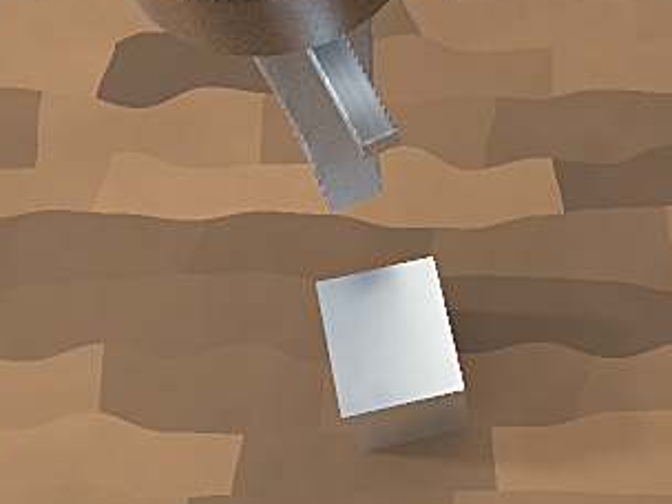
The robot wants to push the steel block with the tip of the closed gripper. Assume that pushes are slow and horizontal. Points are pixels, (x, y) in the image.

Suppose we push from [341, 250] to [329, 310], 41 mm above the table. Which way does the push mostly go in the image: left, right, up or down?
down

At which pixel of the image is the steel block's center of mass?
[396, 358]

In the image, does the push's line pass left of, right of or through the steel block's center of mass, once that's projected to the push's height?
Left of it

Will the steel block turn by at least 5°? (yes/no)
yes
